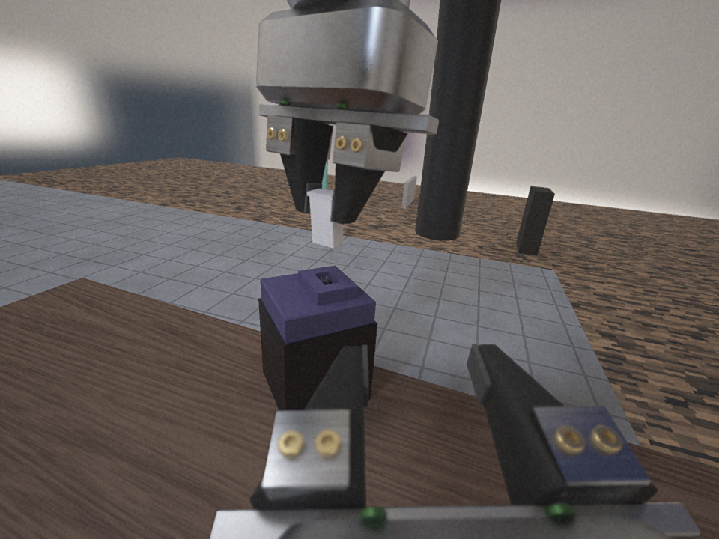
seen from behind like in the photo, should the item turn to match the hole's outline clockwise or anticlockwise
clockwise
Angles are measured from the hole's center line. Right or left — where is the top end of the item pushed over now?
It is pushed over to the left.
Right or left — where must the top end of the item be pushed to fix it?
It must be pushed to the right.
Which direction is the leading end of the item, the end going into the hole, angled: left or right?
right
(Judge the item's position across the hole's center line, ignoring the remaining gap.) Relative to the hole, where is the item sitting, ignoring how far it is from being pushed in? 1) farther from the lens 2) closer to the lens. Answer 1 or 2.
1
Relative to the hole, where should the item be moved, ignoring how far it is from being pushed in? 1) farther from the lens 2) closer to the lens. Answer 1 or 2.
2
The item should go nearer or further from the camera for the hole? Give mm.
Nearer, 4.9 mm.
